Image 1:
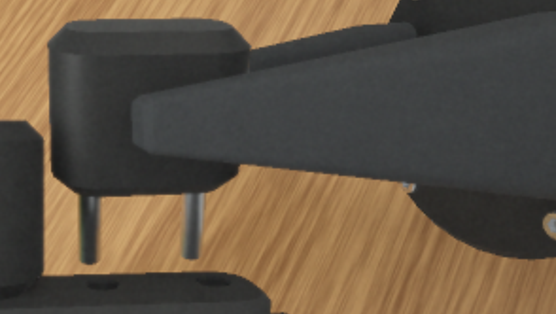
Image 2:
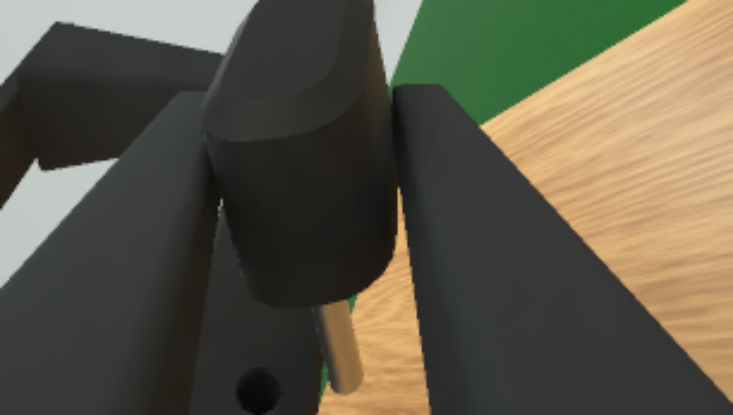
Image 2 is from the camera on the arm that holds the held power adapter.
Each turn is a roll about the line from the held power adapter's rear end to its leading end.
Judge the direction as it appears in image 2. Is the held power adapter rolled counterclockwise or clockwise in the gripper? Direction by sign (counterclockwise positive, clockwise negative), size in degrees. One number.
-8
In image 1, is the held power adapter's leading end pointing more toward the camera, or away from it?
away
